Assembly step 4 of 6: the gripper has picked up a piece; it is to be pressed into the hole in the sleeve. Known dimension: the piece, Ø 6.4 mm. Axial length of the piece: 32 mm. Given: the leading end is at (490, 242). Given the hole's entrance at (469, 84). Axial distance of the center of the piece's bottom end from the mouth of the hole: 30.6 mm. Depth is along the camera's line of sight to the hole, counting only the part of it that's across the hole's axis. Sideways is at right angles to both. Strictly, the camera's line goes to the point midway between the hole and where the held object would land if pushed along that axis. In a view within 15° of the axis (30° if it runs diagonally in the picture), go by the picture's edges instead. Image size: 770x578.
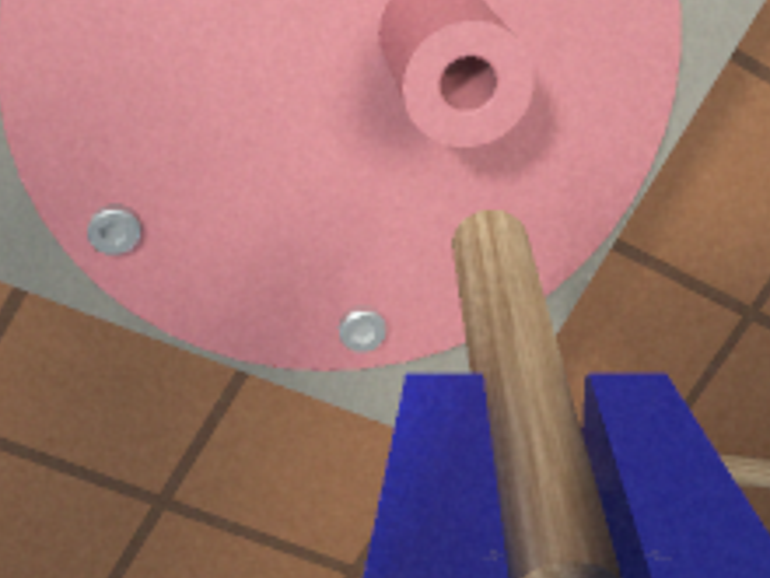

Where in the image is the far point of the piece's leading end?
(506, 270)
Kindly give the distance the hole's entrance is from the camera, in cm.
11.0 cm
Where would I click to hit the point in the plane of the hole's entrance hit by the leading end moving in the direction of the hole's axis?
(425, 106)
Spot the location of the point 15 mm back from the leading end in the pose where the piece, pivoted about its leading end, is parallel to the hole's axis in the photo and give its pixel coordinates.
(542, 353)
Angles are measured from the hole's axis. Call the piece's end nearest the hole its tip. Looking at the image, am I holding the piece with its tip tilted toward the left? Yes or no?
No
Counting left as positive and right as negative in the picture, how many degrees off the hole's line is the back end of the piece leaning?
8°
